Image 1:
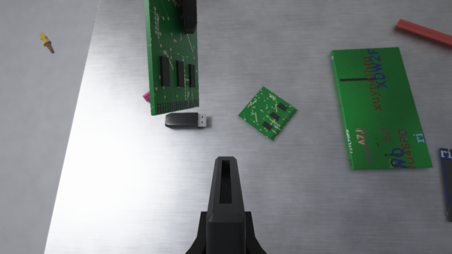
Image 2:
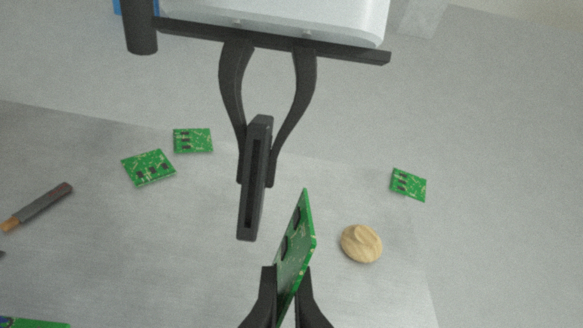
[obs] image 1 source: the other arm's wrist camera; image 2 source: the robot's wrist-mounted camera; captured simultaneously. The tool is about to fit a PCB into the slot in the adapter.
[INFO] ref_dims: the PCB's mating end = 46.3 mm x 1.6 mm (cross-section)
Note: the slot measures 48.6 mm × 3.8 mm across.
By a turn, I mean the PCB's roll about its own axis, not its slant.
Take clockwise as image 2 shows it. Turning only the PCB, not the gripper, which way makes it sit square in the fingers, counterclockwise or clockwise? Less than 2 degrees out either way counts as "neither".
counterclockwise
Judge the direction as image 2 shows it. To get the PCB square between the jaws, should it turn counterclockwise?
yes
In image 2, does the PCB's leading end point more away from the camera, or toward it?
away
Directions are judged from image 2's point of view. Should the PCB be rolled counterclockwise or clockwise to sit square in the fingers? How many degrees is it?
counterclockwise, 20 degrees
